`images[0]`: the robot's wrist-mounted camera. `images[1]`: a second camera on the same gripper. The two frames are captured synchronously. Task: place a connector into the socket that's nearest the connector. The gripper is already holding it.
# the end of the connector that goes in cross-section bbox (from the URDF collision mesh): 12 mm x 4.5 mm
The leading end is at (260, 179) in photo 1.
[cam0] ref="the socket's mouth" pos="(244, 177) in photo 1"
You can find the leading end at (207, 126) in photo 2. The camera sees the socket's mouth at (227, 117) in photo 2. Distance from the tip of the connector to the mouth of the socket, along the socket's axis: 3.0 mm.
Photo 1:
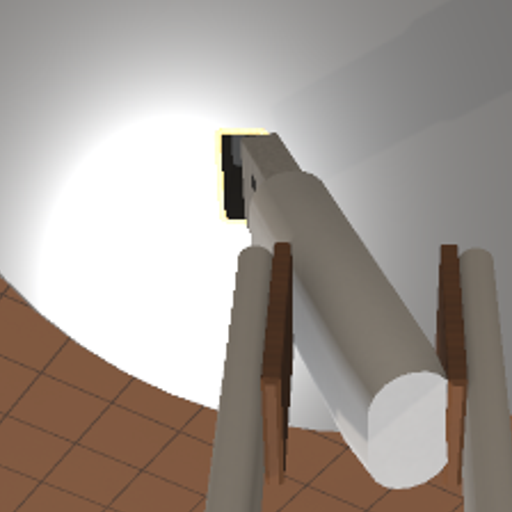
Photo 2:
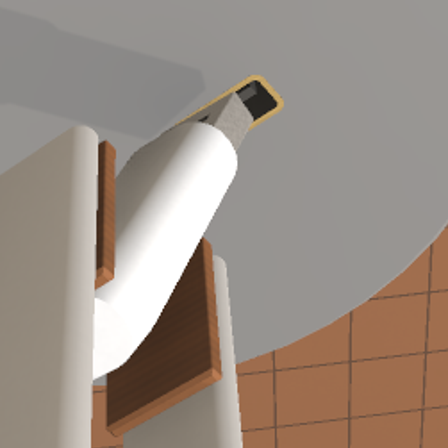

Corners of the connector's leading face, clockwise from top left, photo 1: (239, 136), (277, 131), (281, 220), (245, 226)
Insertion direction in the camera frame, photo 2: [-0.02, -0.59, 0.81]
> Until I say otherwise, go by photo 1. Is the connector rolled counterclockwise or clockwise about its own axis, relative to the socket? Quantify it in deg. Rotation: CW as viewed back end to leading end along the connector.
0°
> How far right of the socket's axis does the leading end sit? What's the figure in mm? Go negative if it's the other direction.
+2.0
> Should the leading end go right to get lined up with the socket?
No
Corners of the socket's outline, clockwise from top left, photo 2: (176, 129), (256, 77), (280, 104), (200, 155)
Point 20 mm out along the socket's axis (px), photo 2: (238, 214)
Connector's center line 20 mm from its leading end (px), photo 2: (164, 195)
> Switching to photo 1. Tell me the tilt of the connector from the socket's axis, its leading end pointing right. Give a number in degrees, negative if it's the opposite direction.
-18
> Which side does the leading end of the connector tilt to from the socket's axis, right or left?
Left
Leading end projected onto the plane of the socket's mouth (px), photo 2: (205, 113)
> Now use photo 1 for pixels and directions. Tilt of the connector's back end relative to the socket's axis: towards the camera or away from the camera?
Towards
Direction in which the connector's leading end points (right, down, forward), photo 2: [0.28, -0.41, 0.87]
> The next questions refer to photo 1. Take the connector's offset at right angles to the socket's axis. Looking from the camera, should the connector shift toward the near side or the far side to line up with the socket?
Far side
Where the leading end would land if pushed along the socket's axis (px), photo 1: (262, 165)
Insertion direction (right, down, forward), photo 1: [-0.02, -0.59, 0.81]
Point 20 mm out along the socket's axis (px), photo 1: (230, 279)
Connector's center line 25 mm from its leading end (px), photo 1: (322, 282)
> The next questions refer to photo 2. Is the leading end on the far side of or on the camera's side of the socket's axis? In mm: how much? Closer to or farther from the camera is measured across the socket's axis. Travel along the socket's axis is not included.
1.0 mm to the camera's side
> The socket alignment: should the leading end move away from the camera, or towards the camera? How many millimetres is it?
1.0 mm away
